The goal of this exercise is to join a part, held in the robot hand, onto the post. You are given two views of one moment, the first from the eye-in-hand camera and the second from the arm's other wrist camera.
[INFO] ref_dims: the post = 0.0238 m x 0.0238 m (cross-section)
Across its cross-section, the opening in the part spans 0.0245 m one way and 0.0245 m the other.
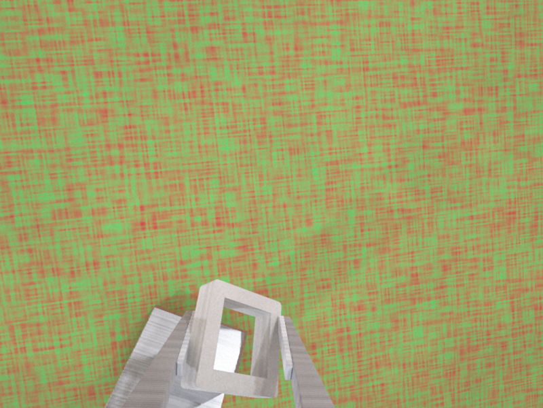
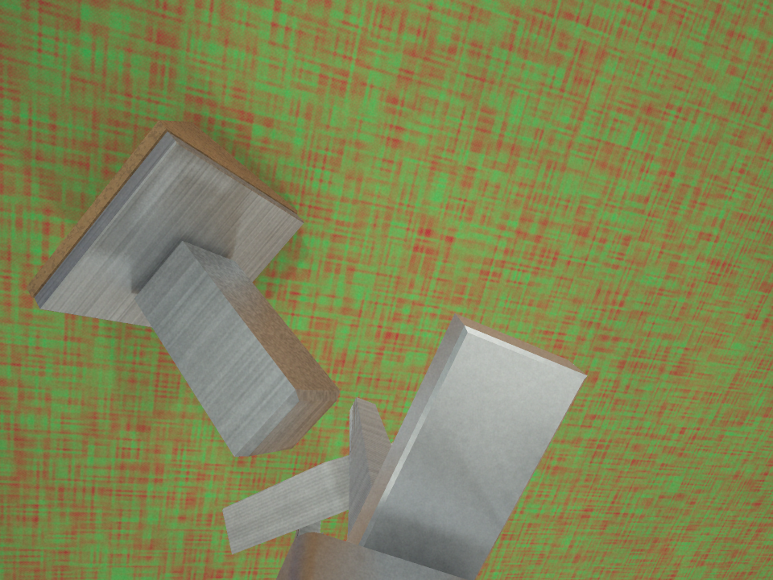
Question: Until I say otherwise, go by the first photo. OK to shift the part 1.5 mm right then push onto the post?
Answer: No. That move goes the wrong way. Tilt the part's rear end 21° left and 5° up in the image, pivoting on its leading end. Turn it 11° clockwise, as seen from its rear end. Move the part 1.5 mm left. Then guide it straight on.
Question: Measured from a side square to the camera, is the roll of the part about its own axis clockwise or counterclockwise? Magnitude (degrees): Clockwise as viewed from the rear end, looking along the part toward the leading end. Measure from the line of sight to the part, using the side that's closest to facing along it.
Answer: Clockwise, 19°
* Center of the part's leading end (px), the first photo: (229, 340)
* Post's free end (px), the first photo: (217, 347)
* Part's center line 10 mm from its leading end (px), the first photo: (245, 337)
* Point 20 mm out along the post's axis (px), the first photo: (230, 335)
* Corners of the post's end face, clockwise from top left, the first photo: (204, 318), (244, 332), (232, 380), (187, 364)
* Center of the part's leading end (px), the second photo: (320, 471)
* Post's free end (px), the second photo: (295, 426)
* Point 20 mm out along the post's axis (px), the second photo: (339, 487)
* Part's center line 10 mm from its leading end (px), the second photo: (332, 511)
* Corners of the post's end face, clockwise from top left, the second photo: (299, 401), (336, 400), (292, 448), (248, 456)
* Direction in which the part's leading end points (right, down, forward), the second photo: [-0.35, -0.87, 0.35]
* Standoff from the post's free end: 13.6 mm
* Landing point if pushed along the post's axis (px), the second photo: (291, 430)
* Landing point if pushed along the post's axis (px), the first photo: (221, 349)
